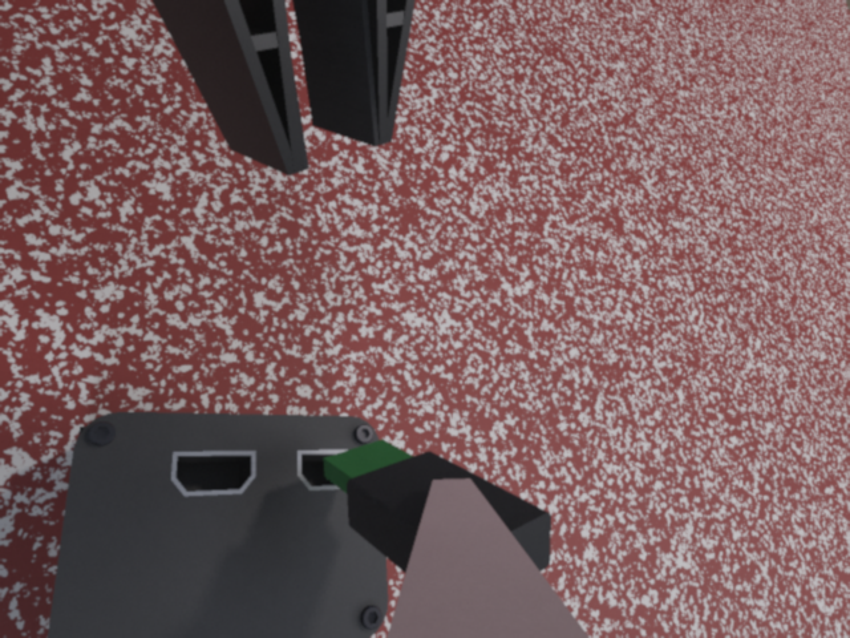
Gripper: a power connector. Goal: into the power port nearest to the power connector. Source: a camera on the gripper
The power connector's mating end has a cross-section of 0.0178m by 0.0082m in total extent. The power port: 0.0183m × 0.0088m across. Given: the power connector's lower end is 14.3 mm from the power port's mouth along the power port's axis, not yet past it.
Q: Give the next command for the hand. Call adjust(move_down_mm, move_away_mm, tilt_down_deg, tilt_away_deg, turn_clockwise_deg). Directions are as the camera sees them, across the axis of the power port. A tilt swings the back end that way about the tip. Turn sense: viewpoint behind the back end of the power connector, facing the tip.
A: adjust(-0.3, -0.9, -29, -3, 15)
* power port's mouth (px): (333, 469)
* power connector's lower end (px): (354, 462)
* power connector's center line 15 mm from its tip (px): (386, 483)
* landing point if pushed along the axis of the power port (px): (336, 469)
